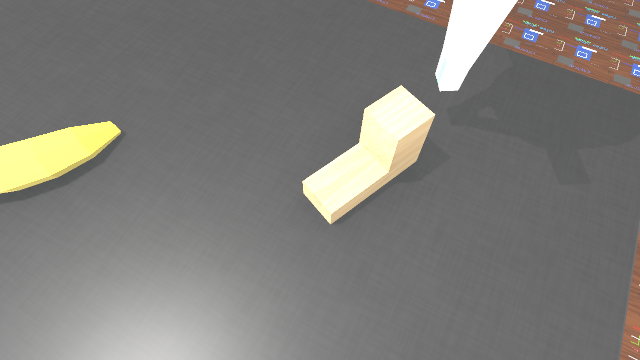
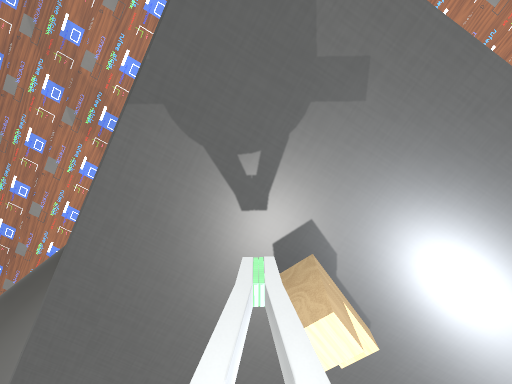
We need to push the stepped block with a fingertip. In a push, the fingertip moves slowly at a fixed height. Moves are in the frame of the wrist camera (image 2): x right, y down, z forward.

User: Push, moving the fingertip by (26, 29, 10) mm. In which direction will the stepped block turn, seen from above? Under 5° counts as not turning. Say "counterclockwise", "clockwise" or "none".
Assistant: none
